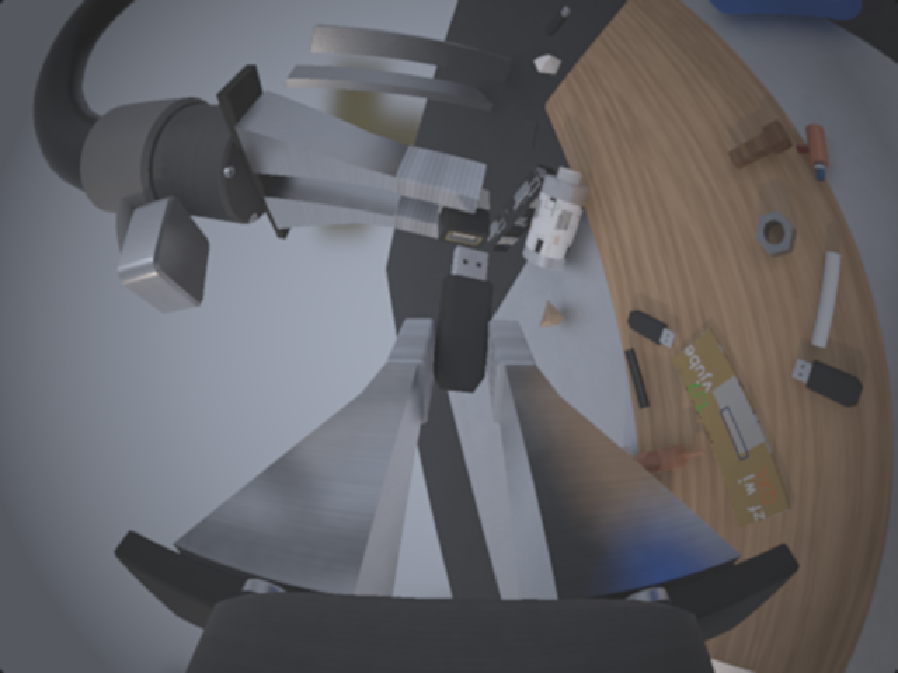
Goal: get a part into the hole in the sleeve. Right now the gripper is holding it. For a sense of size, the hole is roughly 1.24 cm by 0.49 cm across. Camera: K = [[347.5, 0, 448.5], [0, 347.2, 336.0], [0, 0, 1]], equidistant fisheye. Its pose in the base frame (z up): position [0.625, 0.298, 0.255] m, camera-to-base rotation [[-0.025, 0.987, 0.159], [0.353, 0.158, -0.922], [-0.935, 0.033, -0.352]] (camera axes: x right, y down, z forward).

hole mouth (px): x=463, y=238
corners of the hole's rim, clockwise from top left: x=450, y=232, x=479, y=238, x=475, y=243, x=447, y=238
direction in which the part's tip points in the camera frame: [0.11, -0.98, 0.17]
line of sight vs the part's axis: 66 degrees
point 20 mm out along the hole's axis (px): x=463, y=282
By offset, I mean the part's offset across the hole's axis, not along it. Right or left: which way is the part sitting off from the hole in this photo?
right
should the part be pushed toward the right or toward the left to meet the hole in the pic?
toward the left
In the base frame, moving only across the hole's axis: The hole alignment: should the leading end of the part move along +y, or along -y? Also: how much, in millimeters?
-y, 8.0 mm
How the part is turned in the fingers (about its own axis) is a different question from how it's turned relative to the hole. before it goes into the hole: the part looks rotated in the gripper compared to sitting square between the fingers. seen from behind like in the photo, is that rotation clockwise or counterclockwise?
clockwise
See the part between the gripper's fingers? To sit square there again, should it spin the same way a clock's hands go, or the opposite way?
It should spin the opposite way to a clock's hands, by 20°.
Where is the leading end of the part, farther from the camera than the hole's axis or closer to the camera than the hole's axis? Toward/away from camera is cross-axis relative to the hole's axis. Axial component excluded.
closer
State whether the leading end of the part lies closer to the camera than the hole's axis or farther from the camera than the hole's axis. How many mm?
closer, 8.1 mm
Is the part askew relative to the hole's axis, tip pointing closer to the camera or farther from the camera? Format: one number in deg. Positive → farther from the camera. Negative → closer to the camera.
-5
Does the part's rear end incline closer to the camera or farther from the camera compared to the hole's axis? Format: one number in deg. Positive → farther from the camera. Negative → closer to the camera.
5
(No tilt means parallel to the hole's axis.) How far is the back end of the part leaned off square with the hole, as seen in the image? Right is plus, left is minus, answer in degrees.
-5°
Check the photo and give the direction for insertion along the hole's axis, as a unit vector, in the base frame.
[-0.91, -0.39, -0.15]
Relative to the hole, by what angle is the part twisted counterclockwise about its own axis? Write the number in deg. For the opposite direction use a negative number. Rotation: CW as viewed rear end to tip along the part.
-1
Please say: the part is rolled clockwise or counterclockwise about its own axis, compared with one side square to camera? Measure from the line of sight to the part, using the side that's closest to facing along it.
clockwise
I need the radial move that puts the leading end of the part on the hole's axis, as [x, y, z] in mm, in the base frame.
[3.4, -8.0, -0.2]
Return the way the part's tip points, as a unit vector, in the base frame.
[-0.94, -0.27, -0.20]
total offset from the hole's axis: 8.7 mm
